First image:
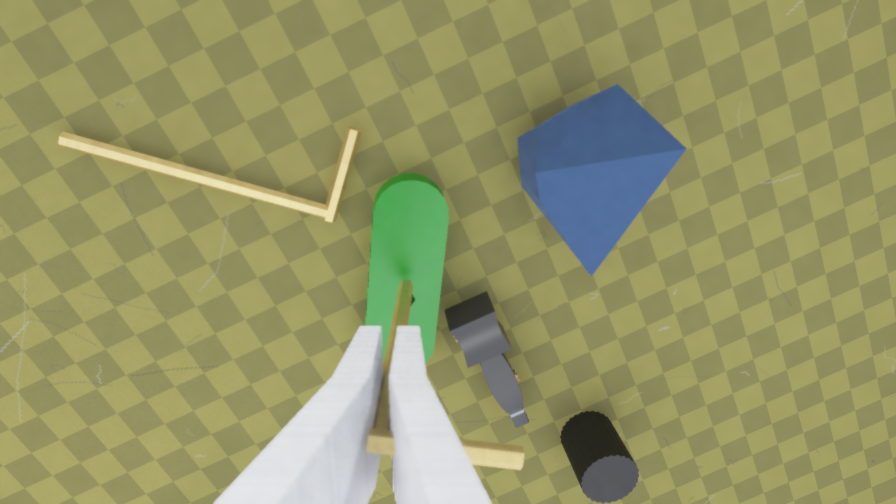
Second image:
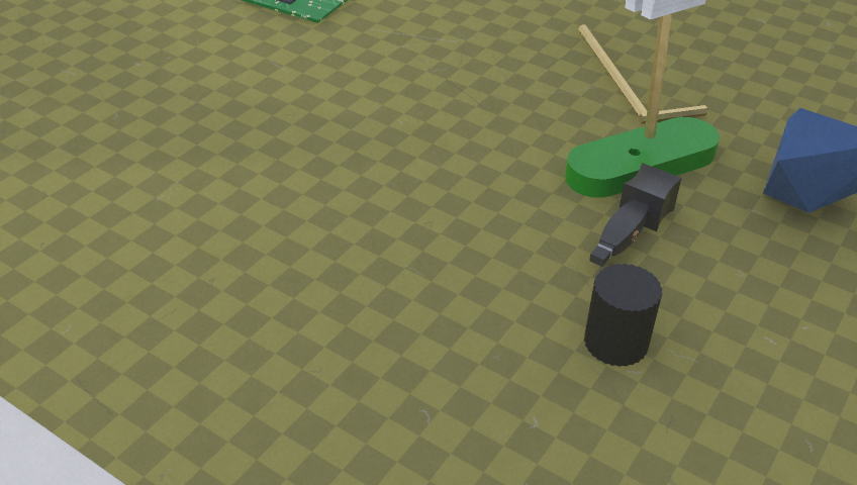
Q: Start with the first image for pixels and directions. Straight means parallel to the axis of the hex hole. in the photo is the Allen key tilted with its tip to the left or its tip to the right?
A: right
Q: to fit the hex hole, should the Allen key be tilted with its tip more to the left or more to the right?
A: left
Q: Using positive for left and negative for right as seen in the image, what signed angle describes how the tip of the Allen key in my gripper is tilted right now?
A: -6°
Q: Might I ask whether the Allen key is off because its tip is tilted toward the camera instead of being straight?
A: No
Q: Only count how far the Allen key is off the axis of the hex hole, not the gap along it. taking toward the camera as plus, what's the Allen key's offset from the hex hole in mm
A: +6.2 mm
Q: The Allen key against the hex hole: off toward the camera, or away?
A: toward the camera
